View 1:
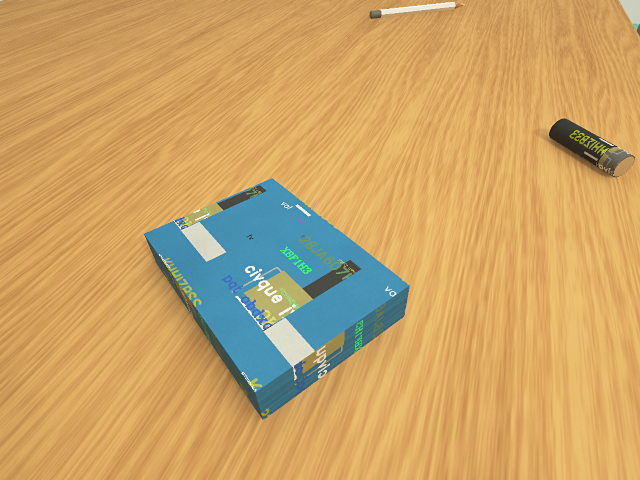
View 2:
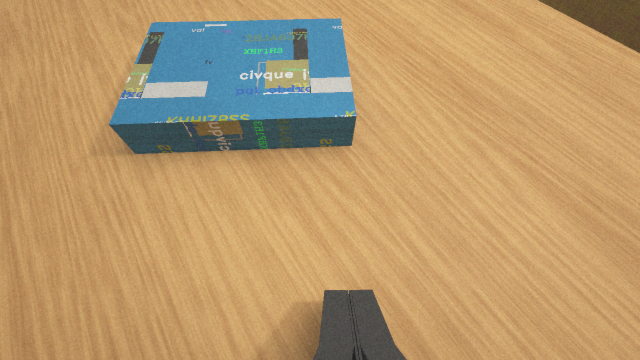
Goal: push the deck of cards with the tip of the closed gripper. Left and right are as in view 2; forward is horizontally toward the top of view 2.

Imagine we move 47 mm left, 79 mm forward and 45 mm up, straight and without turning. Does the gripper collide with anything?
No
